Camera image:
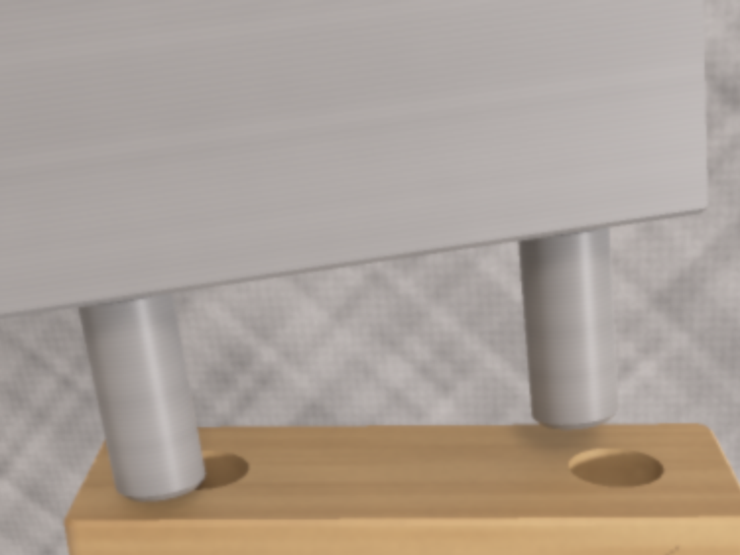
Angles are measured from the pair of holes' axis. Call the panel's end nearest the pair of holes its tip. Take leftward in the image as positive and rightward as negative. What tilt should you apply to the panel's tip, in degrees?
6°
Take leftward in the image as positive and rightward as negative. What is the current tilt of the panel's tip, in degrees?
-6°
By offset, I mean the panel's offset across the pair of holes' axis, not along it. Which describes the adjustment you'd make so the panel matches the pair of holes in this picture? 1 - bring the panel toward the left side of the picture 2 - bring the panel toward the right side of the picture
2
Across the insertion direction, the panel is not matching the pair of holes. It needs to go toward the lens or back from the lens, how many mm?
Back from the lens, 1.3 mm.
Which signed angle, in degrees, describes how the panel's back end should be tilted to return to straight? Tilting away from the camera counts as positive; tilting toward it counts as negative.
-7°
